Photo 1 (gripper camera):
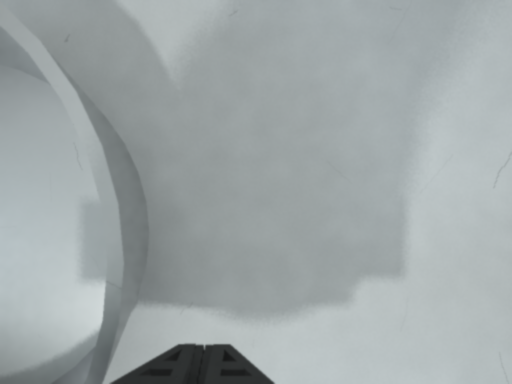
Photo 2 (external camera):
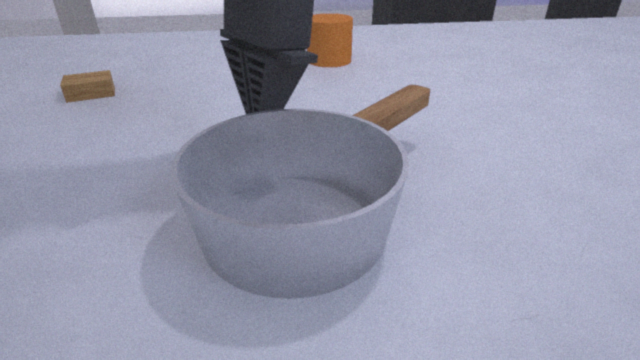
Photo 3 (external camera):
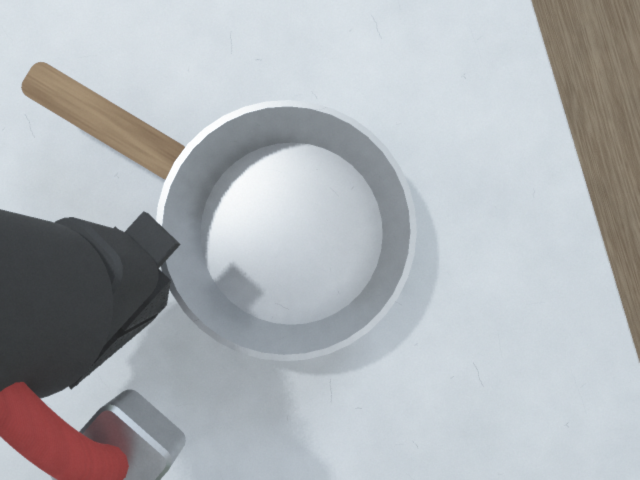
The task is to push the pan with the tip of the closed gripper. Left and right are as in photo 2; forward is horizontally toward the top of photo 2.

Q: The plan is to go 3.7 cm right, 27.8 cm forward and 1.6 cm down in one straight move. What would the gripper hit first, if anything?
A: The cylinder
